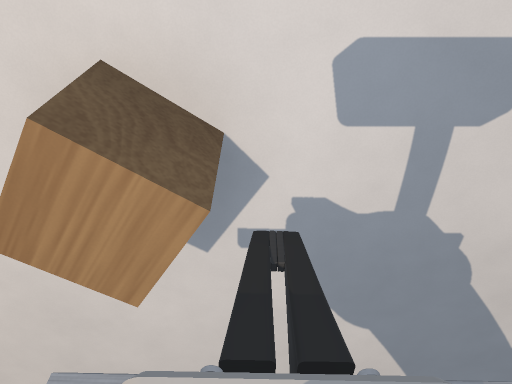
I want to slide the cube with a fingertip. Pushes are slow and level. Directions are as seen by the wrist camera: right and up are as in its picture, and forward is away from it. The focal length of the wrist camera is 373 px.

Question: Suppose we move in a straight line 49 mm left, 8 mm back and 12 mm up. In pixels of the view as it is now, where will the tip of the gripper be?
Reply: [138, 203]

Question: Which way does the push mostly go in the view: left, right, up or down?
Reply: left

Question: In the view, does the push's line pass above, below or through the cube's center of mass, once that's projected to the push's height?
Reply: Above it

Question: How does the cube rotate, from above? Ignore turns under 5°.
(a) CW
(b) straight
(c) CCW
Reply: c
